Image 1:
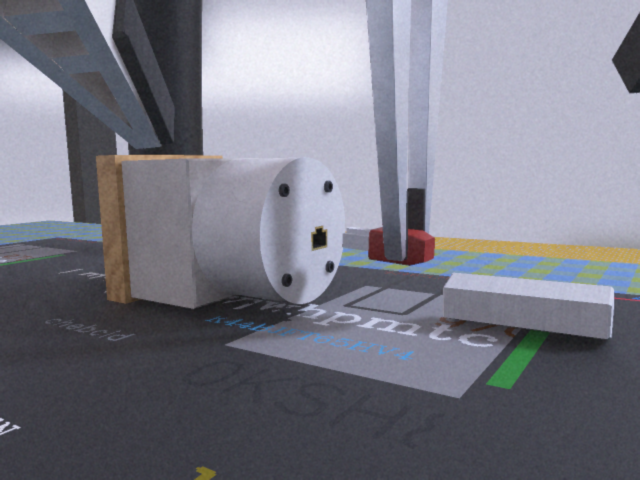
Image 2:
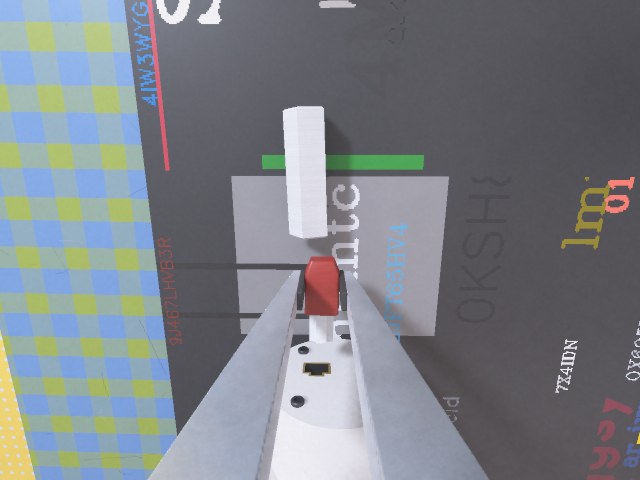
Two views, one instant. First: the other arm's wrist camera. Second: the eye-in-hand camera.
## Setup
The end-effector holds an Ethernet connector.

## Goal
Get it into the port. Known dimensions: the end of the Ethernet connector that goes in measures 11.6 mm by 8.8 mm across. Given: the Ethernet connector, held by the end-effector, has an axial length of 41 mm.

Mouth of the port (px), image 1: (319, 239)
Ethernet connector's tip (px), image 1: (348, 238)
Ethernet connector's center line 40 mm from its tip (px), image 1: (427, 249)
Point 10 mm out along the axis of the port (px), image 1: (336, 241)
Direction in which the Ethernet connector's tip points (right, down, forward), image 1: [-0.83, -0.12, 0.55]
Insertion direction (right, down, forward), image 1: [-0.83, -0.06, 0.55]
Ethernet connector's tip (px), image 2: (321, 338)
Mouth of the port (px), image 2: (316, 367)
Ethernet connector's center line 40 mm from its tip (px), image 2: (322, 261)
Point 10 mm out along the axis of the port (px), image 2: (316, 350)
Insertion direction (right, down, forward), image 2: [-0.01, 0.97, 0.25]
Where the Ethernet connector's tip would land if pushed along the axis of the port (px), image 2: (320, 370)
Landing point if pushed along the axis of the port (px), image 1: (317, 236)
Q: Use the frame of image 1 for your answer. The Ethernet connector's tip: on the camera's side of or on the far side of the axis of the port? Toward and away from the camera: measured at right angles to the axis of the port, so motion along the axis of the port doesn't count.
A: Camera's side
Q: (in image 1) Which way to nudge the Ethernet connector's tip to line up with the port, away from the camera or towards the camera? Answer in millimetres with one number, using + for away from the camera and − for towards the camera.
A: 2.4
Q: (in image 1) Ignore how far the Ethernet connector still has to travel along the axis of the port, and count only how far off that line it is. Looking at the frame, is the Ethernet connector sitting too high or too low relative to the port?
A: Too high
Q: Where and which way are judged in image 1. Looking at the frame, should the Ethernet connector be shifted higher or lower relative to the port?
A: Lower
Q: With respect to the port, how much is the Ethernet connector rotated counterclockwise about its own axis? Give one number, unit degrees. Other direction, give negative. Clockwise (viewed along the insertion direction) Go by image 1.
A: 0.5
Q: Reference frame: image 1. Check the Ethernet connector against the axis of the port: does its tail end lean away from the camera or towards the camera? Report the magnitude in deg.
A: Away, 0.3°
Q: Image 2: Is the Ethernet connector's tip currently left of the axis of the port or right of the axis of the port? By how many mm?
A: Right, 2.1 mm
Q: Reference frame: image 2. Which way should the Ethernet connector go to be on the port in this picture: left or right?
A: left
